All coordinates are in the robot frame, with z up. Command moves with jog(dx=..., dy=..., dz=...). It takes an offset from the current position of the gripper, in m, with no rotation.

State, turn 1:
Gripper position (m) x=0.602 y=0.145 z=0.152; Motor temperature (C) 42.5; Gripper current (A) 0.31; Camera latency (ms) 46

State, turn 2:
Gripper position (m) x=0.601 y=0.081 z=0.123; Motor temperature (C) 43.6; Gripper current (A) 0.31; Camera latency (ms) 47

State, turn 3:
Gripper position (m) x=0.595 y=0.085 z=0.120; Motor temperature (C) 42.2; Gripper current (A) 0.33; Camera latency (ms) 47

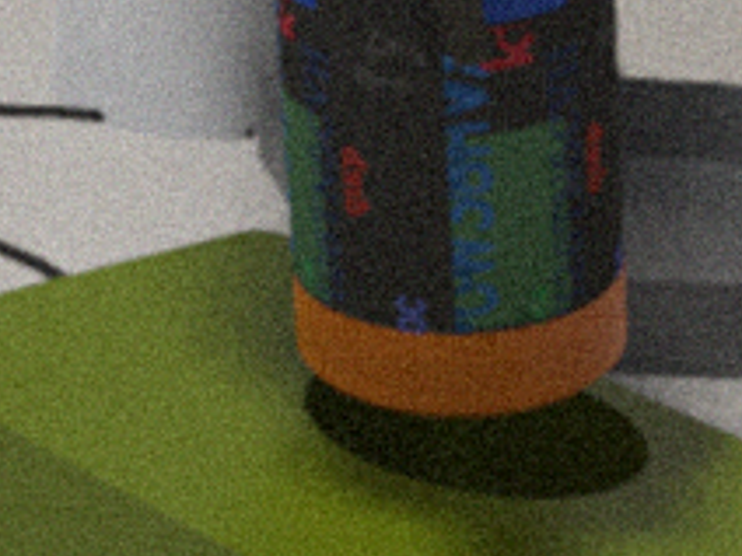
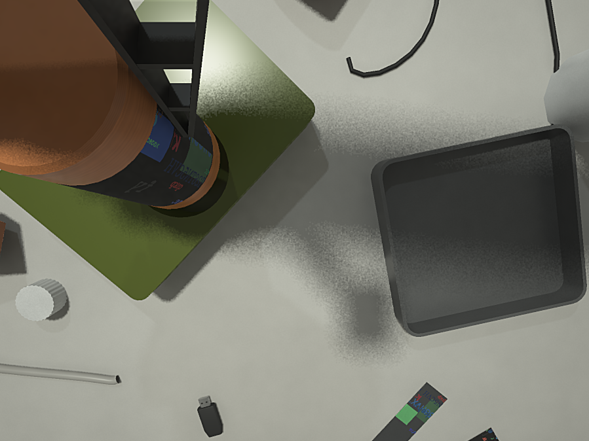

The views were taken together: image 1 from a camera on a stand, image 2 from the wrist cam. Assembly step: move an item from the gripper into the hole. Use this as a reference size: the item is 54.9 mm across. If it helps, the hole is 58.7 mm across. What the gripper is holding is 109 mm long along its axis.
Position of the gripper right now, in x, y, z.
x=0.595 y=0.085 z=0.120
